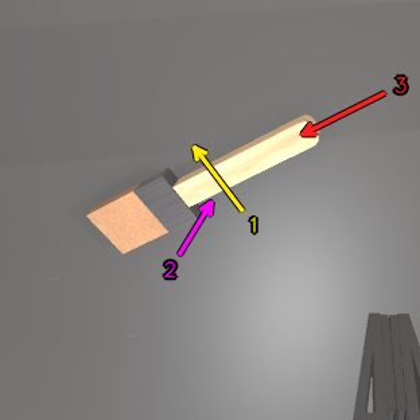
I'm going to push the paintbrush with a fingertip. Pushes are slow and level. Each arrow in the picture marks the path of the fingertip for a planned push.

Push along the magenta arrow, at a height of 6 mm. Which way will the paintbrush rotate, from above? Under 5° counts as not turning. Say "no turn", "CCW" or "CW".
no turn
